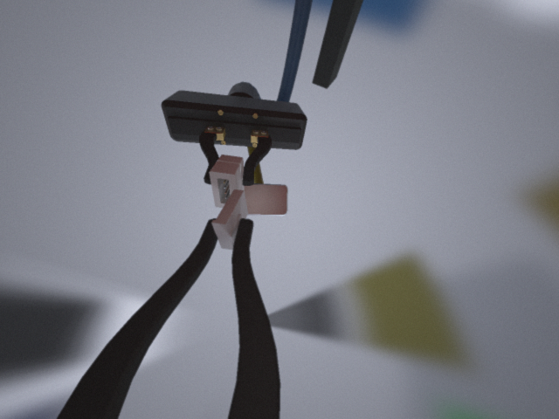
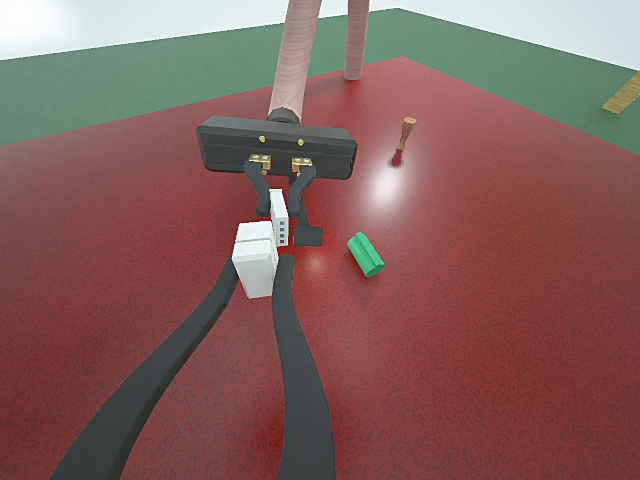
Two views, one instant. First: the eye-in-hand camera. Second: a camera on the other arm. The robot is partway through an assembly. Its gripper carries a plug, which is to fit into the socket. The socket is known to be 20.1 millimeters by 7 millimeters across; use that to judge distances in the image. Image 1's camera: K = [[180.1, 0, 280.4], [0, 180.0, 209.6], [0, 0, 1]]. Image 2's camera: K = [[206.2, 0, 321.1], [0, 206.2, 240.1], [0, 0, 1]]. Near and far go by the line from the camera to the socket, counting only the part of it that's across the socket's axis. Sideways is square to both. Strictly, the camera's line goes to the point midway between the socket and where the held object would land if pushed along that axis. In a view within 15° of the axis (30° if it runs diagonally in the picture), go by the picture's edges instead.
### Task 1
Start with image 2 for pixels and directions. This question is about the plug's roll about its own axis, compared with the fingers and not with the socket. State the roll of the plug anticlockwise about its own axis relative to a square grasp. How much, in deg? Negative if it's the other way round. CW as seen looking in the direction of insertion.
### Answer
0

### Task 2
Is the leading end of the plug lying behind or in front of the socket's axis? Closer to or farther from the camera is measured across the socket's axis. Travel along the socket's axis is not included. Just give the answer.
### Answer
in front

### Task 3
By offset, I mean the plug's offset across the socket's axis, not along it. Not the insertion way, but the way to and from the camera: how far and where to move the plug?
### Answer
5.3 mm farther from the camera

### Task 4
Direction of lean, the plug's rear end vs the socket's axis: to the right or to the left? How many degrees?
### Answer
6° left

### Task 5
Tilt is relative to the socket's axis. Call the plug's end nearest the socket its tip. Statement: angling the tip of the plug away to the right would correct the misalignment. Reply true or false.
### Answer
false

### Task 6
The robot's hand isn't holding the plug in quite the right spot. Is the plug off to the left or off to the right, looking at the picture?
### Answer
It's off to the right.

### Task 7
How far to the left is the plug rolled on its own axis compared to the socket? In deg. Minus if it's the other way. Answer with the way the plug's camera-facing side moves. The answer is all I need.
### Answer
-7

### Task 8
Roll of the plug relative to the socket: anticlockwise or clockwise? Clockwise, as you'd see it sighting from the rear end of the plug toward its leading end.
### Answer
anticlockwise
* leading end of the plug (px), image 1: (241, 202)
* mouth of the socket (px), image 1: (224, 192)
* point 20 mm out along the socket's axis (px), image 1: (213, 213)
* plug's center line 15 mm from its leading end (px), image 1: (233, 218)
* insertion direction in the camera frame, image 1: [0.06, -0.67, 0.74]
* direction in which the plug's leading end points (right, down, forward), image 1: [0.17, -0.67, 0.72]
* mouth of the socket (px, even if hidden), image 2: (260, 244)
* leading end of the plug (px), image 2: (282, 232)
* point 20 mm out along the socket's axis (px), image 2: (262, 222)
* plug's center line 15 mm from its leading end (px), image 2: (278, 216)
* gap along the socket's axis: 3.5 mm
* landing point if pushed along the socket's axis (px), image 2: (282, 236)
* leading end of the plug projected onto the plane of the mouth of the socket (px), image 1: (242, 198)
